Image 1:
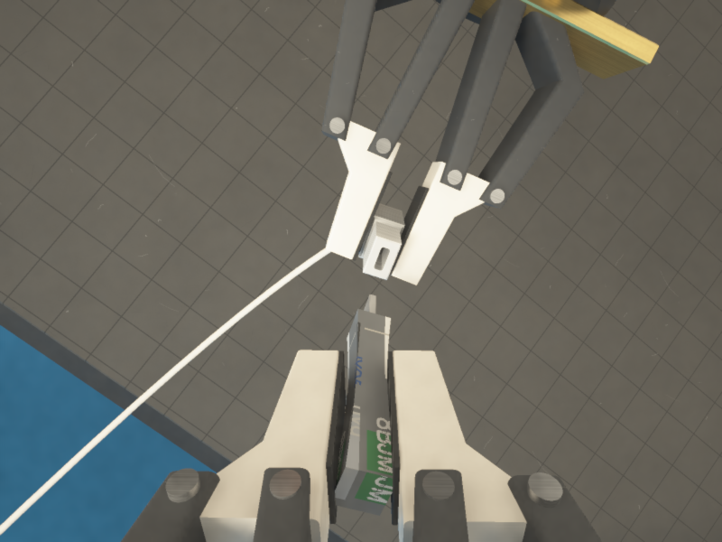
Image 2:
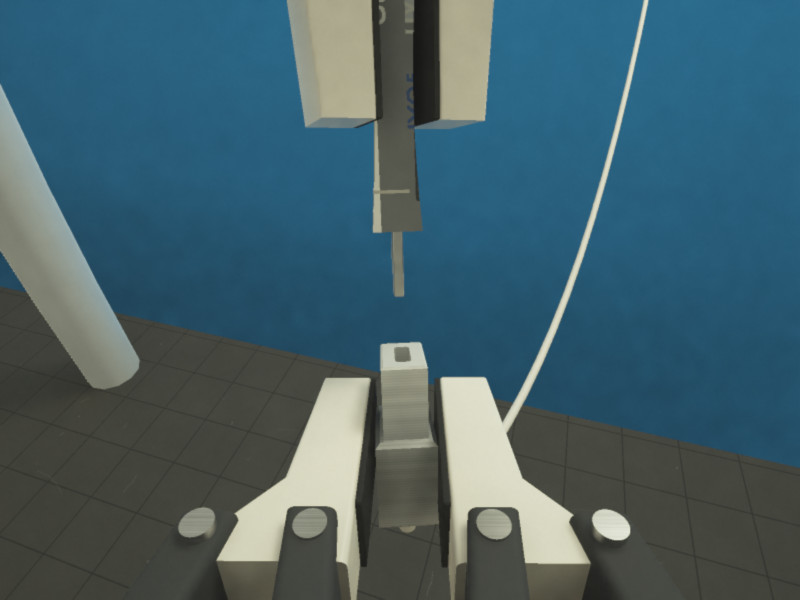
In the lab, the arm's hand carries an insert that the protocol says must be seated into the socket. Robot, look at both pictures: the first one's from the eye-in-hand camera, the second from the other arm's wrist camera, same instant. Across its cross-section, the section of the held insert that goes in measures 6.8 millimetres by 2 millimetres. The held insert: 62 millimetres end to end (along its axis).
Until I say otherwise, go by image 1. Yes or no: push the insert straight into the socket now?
No. Shift the insert 3.9 mm right and 10.7 mm towards the camera. Then slide it straight in.
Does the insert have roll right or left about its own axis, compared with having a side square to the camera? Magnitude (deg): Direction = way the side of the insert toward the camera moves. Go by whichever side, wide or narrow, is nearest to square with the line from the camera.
Right, 16°
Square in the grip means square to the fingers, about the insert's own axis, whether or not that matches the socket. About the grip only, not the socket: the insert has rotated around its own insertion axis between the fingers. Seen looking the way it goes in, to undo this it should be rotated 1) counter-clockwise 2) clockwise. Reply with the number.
1
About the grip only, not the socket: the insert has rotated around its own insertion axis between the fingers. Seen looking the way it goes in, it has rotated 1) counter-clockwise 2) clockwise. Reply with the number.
2
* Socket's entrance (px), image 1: (381, 259)
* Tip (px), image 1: (369, 303)
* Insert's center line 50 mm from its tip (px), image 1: (365, 437)
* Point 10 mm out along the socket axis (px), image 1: (382, 273)
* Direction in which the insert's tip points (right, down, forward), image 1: [0.03, -0.45, 0.89]
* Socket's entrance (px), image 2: (402, 354)
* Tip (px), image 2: (398, 293)
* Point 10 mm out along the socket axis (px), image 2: (400, 301)
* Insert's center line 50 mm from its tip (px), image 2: (390, 20)
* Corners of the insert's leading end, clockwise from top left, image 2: (392, 290), (402, 289), (404, 296), (394, 297)
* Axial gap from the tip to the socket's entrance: 8.8 mm
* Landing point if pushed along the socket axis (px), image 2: (399, 334)
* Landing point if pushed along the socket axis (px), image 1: (369, 289)
